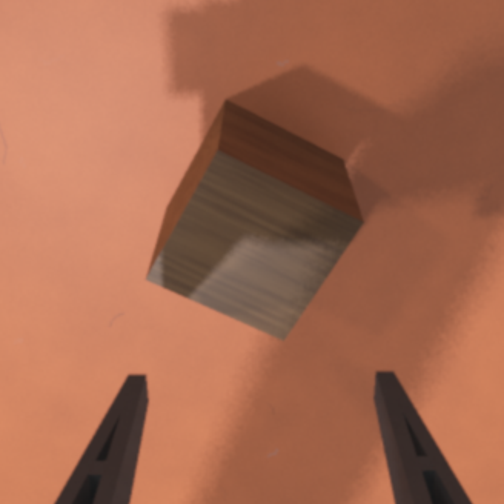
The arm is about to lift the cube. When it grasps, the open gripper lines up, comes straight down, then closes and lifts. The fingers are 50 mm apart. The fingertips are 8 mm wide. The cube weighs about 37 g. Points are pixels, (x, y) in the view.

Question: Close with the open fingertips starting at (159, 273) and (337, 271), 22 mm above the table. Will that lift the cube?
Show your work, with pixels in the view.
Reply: Way in: clear.
The fingers overlap it by 18 mm from their tips.
They meet a corner or a slope.
That's too steep for friction to hold.
Answer: No
